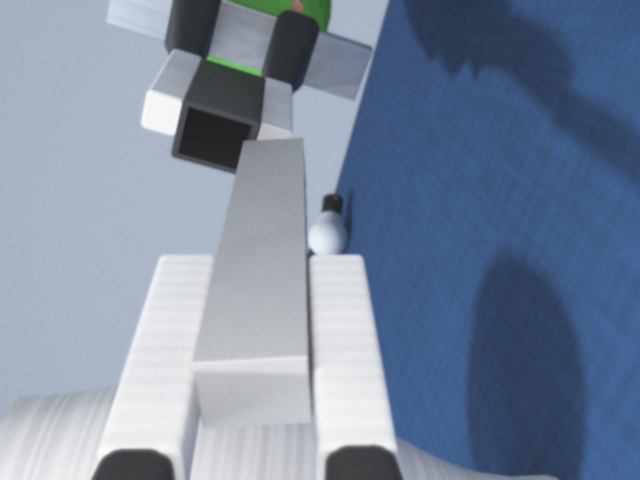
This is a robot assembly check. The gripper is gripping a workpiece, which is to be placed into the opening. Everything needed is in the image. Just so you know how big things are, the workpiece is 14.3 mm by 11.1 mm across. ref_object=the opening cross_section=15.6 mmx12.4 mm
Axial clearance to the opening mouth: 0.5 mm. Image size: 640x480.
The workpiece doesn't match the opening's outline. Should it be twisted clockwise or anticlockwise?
clockwise

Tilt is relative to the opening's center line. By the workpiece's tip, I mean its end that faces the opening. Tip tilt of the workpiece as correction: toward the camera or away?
As correction, the tip should be tilted 4° toward the camera.

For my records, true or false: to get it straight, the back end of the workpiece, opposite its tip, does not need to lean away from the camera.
False

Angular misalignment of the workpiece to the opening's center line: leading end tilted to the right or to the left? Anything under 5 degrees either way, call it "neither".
neither

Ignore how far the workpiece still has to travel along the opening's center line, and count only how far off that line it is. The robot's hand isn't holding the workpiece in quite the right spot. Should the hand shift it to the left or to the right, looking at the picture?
It should shift it to the left.

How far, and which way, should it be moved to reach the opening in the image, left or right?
15 mm left

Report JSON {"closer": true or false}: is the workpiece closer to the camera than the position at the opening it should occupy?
{"closer": false}

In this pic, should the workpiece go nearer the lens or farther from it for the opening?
Nearer

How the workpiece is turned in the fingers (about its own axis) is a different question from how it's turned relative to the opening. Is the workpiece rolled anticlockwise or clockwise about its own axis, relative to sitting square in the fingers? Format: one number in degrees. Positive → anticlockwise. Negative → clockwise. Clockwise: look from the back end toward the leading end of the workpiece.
4

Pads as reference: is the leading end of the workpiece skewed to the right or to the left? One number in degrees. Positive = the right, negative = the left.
1
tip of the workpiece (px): (275, 160)
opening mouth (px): (215, 139)
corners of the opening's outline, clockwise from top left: (188, 106), (253, 125), (240, 170), (177, 153)
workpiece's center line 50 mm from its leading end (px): (265, 265)
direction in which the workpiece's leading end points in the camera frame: [-0.03, -0.48, 0.88]
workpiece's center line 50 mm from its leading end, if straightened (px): (269, 282)
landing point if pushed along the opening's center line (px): (275, 159)
